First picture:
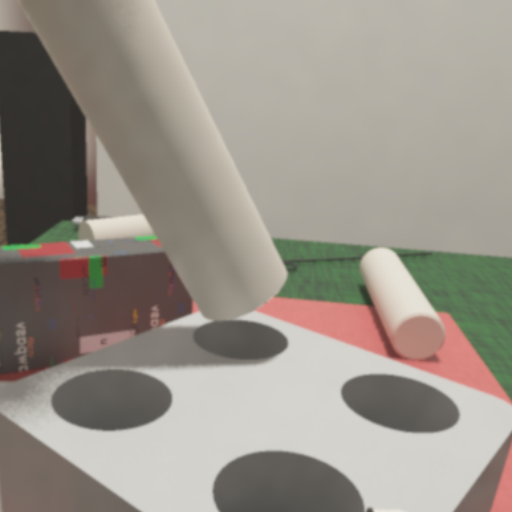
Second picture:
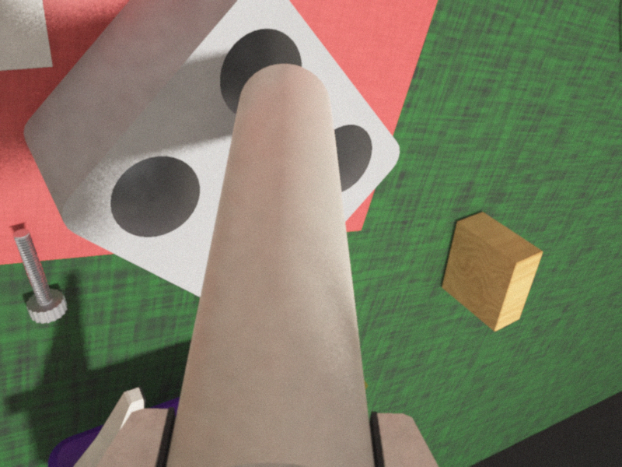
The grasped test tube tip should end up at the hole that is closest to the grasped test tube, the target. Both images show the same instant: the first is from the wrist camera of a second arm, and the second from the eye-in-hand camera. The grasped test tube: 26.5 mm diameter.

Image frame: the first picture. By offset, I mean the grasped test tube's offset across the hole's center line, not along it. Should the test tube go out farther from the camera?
Yes
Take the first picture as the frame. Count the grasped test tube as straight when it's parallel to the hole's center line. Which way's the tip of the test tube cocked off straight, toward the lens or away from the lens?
Away
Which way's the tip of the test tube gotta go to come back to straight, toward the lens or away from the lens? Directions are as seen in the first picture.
Toward
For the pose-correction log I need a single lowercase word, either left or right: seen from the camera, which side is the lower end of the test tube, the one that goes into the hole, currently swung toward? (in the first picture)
right
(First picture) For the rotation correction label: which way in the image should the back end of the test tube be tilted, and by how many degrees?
Right, 30°
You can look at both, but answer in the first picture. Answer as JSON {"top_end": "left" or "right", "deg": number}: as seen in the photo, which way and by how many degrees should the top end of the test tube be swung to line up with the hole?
{"top_end": "right", "deg": 30}
